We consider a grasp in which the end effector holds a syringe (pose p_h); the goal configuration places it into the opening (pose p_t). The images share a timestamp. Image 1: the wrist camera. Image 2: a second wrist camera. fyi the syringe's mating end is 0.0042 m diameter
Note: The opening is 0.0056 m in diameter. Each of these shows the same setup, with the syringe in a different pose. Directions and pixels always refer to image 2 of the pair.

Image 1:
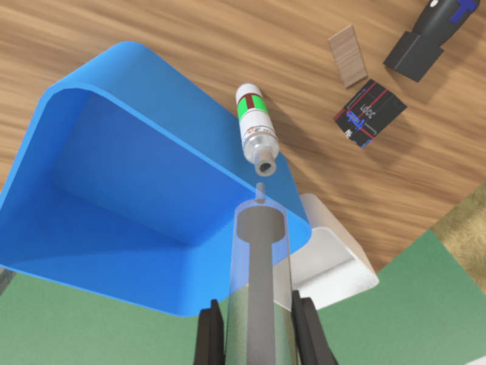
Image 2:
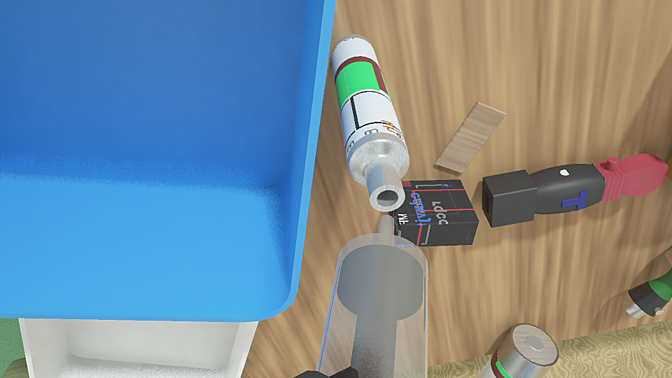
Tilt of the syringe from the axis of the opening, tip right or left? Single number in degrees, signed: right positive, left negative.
13
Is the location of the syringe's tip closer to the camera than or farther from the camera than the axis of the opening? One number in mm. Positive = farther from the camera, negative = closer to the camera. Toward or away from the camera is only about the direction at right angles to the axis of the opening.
-4
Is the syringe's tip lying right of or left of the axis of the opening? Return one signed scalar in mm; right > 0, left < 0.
-1
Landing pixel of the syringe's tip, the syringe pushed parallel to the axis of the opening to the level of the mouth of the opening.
(380, 189)
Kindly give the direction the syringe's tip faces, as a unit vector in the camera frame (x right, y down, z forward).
[0.15, -0.63, 0.76]

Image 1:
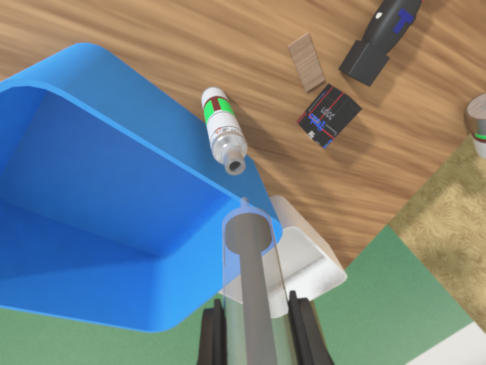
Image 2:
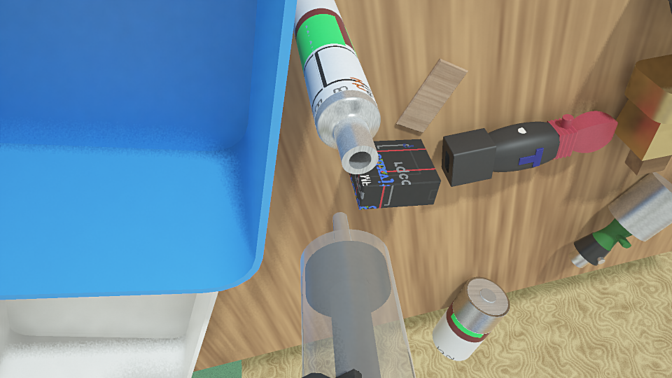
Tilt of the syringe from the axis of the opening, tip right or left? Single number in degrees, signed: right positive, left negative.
4
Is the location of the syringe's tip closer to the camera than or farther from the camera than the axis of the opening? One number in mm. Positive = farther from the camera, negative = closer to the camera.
5
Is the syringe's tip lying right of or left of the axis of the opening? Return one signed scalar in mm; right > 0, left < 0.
-8
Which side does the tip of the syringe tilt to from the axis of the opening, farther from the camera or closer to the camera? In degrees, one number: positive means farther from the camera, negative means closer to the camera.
6
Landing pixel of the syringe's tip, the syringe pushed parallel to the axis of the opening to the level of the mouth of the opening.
(331, 182)
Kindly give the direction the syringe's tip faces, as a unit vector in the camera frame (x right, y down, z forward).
[-0.07, -0.63, 0.78]

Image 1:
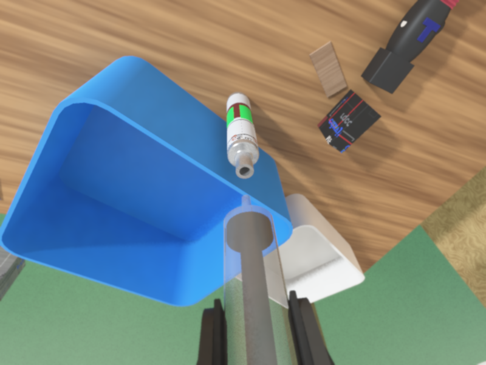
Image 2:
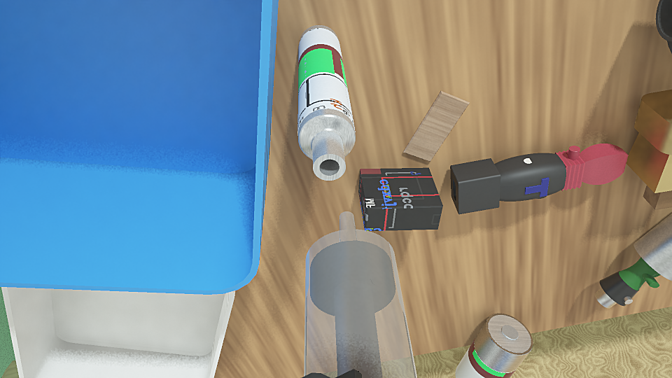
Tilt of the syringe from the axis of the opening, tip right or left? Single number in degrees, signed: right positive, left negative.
1
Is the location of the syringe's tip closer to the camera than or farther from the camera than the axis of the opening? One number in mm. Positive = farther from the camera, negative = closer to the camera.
-3
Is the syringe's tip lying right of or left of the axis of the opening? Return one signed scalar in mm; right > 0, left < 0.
3
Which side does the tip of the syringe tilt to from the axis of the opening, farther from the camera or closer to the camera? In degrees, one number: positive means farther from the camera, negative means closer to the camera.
-1
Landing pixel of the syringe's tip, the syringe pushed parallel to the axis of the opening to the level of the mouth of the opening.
(339, 158)
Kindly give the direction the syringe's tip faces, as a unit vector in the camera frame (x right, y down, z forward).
[-0.04, -0.63, 0.77]

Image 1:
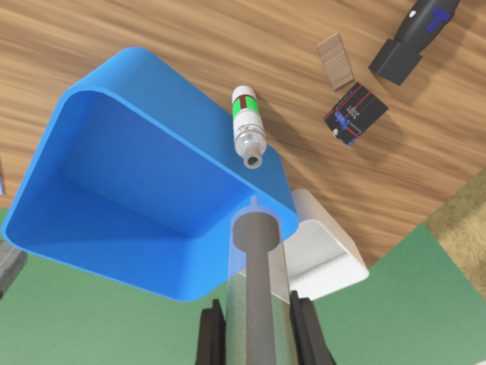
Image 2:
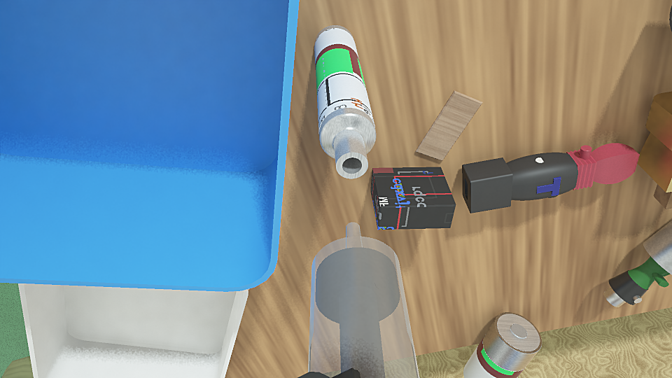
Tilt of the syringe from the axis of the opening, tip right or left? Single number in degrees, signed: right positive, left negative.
2
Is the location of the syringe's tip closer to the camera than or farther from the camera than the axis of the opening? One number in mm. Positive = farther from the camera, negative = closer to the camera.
0
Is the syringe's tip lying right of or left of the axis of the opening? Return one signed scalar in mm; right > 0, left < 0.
-2
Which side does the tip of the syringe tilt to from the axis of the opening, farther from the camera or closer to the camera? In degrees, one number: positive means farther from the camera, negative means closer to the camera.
3
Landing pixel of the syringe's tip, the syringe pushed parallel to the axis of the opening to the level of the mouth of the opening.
(344, 165)
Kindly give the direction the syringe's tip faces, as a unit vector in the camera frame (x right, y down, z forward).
[-0.02, -0.58, 0.81]
